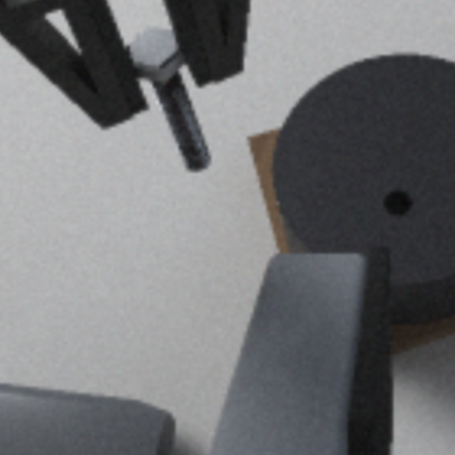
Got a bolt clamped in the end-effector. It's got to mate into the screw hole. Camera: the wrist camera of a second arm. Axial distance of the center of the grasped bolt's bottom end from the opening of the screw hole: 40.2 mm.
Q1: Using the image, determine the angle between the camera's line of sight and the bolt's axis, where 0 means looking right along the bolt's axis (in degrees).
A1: 33 degrees
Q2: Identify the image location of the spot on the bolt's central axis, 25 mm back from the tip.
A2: (157, 58)
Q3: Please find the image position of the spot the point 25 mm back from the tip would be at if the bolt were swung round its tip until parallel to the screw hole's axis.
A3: (161, 57)
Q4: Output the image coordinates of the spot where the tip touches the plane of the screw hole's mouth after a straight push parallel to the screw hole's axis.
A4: (238, 278)
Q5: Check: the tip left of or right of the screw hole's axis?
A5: left
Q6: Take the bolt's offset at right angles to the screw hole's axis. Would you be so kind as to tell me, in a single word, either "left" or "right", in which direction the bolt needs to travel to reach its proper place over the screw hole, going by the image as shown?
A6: right
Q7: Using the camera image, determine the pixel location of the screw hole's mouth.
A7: (398, 203)
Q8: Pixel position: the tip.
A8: (197, 160)
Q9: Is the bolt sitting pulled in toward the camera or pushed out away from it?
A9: Pulled in toward the camera, 8.0 mm.
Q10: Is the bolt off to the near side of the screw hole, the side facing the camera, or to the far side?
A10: near
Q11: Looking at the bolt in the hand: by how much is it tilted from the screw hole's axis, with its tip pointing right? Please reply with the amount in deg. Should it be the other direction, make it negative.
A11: 1
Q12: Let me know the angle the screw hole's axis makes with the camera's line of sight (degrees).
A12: 28 degrees
